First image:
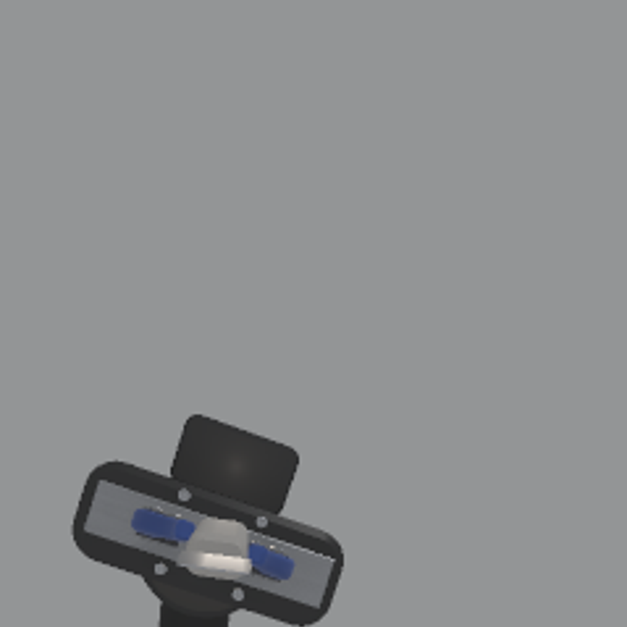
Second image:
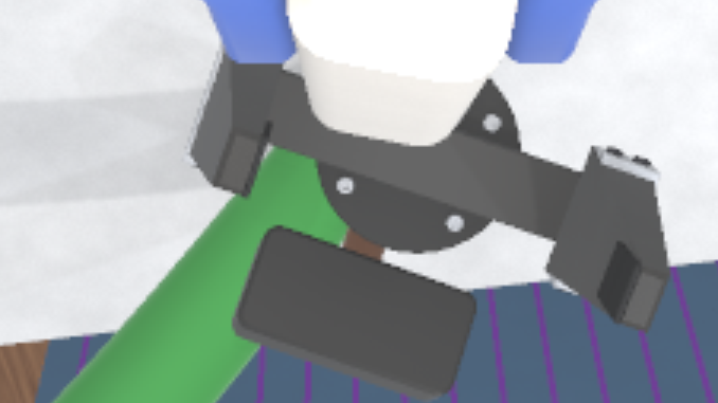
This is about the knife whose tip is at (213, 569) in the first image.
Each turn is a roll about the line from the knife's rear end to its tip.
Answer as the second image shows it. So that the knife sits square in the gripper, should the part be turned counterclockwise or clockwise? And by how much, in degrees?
counterclockwise, 11°

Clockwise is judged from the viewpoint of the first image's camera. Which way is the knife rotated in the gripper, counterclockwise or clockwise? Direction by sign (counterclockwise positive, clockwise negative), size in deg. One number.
11

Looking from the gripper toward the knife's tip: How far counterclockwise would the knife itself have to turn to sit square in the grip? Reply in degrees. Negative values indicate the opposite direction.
11

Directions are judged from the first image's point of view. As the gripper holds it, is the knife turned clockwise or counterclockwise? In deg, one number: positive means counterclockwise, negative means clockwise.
11
